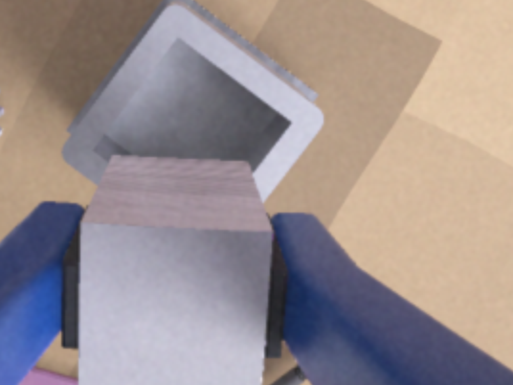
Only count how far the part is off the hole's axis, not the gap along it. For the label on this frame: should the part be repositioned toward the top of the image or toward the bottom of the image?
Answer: Top
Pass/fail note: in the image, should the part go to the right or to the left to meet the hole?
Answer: To the right
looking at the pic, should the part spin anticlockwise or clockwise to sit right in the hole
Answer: clockwise
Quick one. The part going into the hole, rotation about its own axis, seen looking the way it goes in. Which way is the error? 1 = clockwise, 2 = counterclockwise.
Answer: 2
